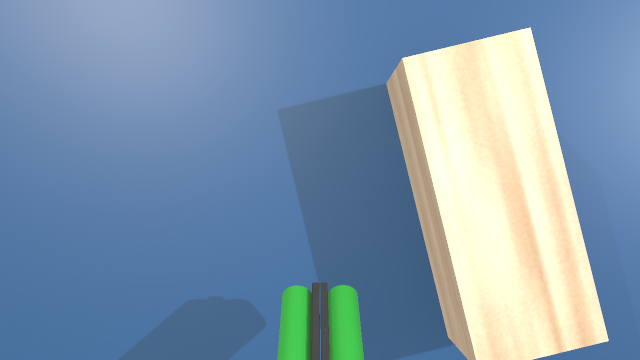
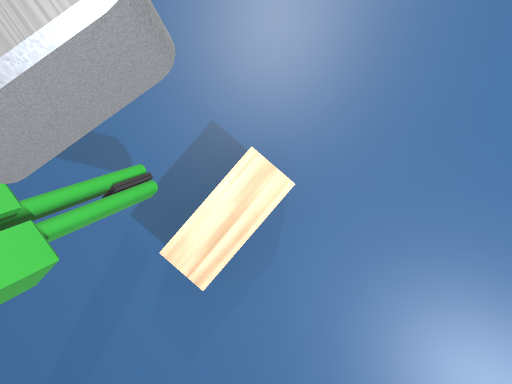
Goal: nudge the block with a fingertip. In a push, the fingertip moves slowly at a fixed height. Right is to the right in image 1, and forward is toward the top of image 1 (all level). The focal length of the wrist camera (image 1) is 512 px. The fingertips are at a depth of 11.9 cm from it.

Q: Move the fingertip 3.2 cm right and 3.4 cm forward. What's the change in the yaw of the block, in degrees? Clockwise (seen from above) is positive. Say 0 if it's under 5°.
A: 18

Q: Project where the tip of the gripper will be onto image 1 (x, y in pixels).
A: (457, 155)

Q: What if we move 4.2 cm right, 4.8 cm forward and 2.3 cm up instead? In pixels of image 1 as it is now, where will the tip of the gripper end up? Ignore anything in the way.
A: (542, 73)

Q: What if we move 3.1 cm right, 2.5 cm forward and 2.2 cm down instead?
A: (432, 193)

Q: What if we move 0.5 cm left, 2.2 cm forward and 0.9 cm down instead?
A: (299, 204)

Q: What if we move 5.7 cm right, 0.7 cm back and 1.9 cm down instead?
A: (533, 311)
